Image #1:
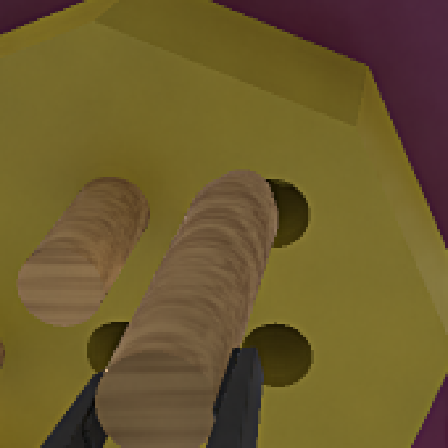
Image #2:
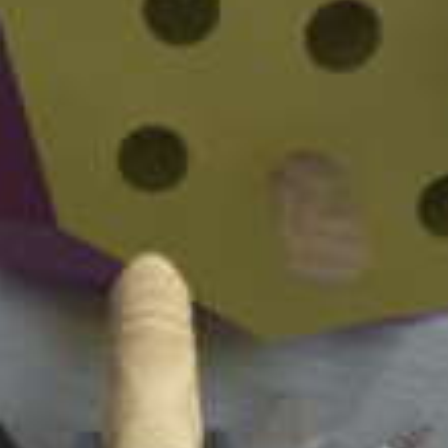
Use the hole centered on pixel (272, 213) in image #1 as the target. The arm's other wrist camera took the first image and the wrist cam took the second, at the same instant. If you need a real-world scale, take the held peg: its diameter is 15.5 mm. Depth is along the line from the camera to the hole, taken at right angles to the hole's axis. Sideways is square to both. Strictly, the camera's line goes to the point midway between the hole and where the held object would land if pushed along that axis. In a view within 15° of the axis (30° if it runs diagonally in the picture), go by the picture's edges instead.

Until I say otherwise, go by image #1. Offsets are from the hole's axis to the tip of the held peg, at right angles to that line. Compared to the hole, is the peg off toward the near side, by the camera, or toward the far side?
Toward the near side, 13 mm.
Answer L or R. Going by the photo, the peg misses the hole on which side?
L
